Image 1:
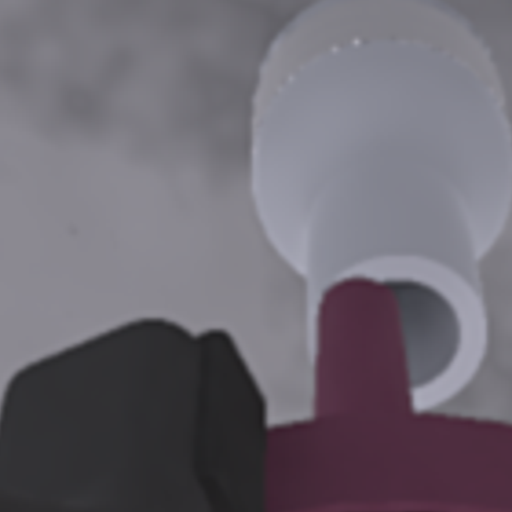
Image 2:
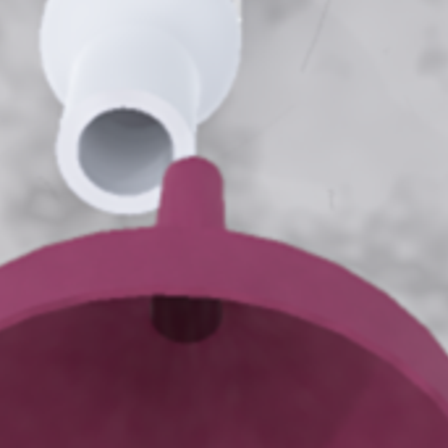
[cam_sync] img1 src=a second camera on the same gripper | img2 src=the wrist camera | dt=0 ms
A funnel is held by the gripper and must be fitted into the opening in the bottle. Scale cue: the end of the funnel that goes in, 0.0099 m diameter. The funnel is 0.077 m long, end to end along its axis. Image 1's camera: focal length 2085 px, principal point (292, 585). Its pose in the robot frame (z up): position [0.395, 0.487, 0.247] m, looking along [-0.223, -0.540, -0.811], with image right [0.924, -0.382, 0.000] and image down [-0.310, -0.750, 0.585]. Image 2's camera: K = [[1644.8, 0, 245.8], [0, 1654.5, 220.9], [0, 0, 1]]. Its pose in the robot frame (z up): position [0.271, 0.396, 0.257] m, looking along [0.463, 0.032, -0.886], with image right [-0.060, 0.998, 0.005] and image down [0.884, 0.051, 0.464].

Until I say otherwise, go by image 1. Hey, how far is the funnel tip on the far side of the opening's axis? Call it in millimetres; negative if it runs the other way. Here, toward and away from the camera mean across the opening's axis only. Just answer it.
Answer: -8.5
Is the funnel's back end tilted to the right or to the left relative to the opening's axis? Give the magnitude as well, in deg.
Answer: 0°
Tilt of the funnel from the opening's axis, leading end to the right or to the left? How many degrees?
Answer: 0°
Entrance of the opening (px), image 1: (396, 336)
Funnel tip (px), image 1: (358, 313)
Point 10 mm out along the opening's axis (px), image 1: (401, 386)
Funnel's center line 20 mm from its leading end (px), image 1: (364, 422)
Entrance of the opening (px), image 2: (125, 152)
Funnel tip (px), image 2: (192, 183)
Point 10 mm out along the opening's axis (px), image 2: (121, 186)
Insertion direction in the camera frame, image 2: [0.00, -0.46, 0.89]
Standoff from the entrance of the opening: 10.1 mm
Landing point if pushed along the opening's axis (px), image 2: (194, 149)
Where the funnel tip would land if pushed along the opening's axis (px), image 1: (355, 264)
